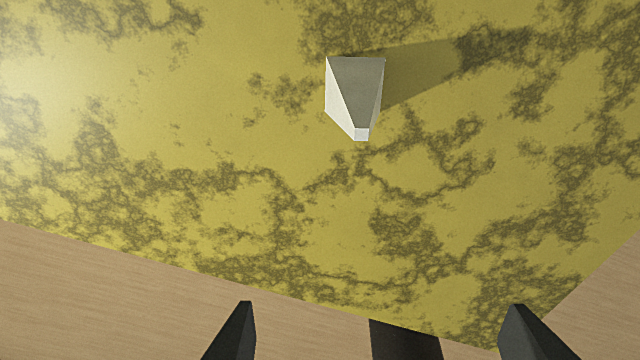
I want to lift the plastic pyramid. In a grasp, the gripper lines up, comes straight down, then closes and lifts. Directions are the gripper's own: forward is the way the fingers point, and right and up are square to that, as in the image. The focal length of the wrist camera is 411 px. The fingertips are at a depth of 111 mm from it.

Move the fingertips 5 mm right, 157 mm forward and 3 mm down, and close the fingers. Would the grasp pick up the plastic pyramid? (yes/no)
yes

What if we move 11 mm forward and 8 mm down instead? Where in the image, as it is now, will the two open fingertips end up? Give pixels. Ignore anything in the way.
[261, 305] and [483, 308]

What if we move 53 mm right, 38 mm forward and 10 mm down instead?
[419, 249] and [606, 251]
